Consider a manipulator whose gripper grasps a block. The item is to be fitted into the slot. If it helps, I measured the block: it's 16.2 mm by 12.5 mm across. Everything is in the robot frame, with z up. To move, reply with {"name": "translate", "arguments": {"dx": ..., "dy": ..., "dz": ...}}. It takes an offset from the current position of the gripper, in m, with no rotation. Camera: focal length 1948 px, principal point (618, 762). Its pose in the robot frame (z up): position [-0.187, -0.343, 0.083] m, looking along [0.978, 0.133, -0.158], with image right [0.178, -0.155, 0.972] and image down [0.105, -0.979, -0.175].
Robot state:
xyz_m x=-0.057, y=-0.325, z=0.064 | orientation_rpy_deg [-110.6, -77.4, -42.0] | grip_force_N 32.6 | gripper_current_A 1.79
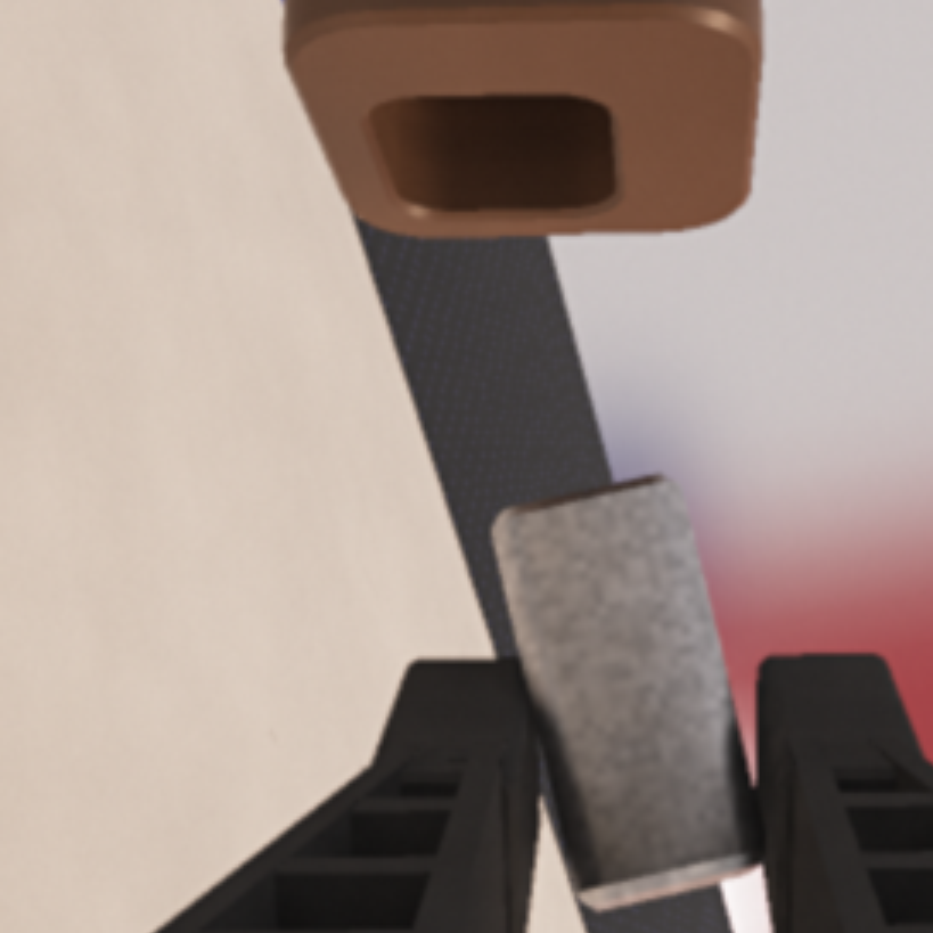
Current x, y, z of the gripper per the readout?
x=-0.057, y=-0.325, z=0.064
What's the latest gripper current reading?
1.79 A
